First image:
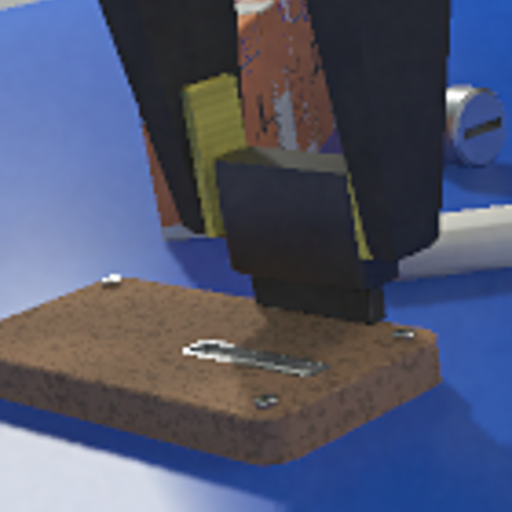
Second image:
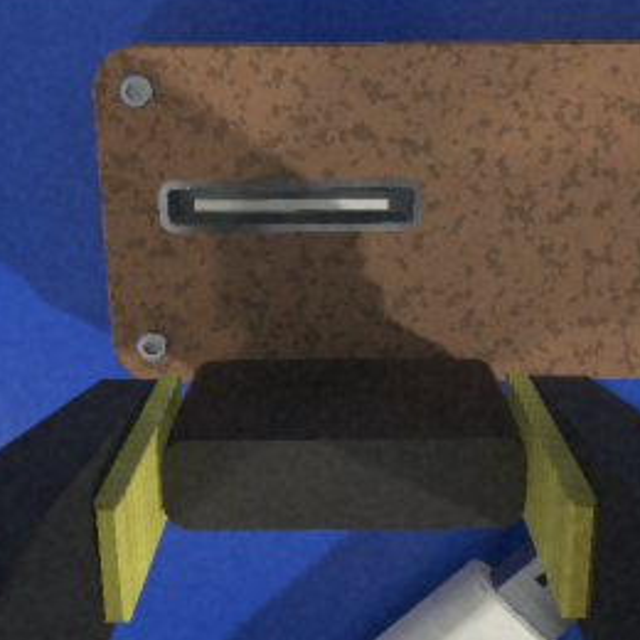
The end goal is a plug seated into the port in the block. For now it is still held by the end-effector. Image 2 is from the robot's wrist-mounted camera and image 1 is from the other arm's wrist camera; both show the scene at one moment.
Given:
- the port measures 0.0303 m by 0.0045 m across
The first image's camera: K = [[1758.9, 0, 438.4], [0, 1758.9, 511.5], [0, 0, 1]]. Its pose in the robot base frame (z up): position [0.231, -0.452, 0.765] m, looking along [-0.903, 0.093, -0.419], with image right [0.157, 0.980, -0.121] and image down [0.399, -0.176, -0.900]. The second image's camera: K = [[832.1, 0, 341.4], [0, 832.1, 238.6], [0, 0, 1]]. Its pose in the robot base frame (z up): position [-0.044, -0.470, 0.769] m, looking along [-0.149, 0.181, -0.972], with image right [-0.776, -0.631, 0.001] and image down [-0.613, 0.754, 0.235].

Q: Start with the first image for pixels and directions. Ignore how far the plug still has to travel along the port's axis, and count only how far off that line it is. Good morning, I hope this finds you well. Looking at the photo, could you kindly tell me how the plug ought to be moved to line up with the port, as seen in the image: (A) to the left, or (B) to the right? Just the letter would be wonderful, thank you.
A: A
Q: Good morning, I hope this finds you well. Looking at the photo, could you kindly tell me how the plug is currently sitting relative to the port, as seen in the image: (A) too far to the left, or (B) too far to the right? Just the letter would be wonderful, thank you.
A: B
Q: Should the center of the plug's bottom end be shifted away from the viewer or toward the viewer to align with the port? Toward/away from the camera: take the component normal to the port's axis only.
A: toward
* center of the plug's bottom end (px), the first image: (319, 311)
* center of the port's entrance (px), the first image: (255, 358)
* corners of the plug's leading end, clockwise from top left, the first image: (254, 305), (270, 298), (388, 318), (372, 326)
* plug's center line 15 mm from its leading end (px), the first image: (306, 230)
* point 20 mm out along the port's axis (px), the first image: (235, 244)
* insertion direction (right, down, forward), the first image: [0.12, 0.90, 0.42]
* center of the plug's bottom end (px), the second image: (343, 373)
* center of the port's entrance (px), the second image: (290, 206)
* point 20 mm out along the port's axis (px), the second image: (279, 245)
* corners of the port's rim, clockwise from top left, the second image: (166, 189), (414, 186), (413, 223), (168, 225)
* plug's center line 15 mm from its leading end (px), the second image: (344, 425)
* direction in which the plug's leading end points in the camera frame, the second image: [0.00, -0.23, 0.97]
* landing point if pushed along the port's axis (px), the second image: (343, 372)
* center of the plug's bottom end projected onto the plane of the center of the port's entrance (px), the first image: (319, 312)
